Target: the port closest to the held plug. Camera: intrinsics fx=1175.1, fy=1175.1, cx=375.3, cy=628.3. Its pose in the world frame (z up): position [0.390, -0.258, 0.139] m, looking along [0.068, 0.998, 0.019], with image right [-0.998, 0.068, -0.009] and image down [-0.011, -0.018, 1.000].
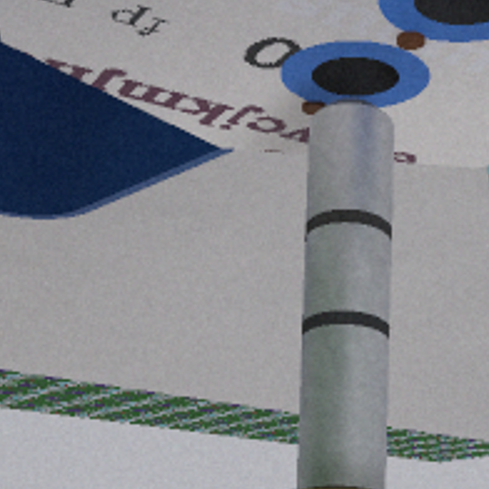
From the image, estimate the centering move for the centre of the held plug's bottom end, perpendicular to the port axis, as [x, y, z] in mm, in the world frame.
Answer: [-0.1, 1.4, 0.0]
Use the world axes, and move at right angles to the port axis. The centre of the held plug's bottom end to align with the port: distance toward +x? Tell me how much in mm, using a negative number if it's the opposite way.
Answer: -0.1
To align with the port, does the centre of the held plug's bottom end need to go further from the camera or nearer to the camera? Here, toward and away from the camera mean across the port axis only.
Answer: Further
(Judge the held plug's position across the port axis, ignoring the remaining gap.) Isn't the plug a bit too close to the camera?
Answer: Yes
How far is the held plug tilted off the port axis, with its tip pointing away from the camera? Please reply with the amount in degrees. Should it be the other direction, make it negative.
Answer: 9
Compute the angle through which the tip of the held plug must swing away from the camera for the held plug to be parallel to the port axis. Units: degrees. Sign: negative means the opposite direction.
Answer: -9
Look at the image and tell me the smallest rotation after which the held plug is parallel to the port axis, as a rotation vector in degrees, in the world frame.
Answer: [-9, 0, 0]
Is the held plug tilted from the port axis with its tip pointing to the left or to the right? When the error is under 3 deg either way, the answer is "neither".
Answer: neither
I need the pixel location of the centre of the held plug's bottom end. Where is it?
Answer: [352, 115]
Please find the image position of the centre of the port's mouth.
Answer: [355, 76]
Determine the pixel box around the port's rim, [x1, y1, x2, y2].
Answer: [311, 56, 399, 95]
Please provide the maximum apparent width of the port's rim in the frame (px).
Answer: 87 px
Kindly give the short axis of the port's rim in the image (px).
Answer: 39 px
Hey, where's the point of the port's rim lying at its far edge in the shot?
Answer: [355, 95]
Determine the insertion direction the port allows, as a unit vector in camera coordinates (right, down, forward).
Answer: [0.01, -1.00, -0.02]
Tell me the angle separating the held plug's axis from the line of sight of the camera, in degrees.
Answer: 59 deg
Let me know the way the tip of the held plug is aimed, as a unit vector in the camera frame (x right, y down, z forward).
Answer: [0.03, -0.99, 0.13]
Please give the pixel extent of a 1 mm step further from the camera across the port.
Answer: 6.0
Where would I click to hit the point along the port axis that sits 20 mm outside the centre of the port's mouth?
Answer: [352, 342]
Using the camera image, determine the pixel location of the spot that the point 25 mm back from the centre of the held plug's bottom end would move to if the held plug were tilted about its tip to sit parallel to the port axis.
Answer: [349, 452]
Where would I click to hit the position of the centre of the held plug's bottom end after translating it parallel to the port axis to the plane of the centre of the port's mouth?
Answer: [352, 68]
